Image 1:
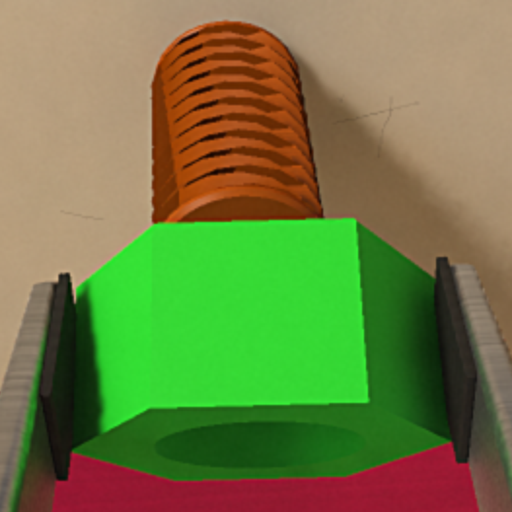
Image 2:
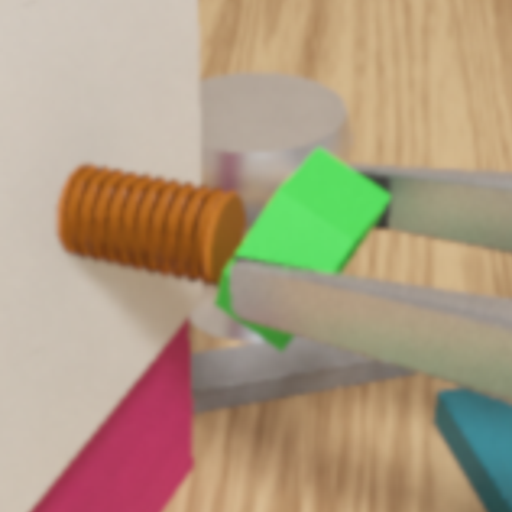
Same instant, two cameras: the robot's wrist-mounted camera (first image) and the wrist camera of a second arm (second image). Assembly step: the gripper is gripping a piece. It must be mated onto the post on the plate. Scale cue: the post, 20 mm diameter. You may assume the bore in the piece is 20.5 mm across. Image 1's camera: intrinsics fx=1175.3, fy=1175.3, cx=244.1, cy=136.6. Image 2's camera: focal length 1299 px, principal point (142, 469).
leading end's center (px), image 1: (255, 280)
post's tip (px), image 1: (241, 258)
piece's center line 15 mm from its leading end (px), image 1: (259, 425)
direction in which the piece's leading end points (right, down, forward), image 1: [-0.02, -0.89, 0.45]
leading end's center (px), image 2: (264, 227)
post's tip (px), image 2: (228, 239)
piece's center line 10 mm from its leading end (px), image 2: (306, 256)
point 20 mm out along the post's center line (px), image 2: (322, 259)
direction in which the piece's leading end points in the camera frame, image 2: [-0.81, -0.58, 0.08]
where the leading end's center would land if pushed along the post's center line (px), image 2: (230, 220)
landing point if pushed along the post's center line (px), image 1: (250, 232)
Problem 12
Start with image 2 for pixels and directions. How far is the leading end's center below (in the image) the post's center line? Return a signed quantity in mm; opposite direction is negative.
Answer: -3.8
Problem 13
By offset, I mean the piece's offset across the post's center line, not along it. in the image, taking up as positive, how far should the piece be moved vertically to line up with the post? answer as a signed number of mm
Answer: -3.8 mm
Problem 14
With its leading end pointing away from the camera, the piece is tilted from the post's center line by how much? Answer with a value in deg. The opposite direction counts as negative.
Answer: -11.9
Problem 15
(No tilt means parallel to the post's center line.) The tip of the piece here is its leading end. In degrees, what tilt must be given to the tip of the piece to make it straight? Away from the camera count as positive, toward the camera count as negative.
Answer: +11.9°
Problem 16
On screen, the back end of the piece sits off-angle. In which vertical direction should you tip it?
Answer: Up
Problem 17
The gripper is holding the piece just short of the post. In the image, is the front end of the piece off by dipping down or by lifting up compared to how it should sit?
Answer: up
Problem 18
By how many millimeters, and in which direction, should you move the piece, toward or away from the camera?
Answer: 1.2 mm away from the camera
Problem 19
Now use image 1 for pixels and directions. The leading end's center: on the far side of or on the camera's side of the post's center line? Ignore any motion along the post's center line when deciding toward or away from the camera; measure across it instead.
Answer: camera's side
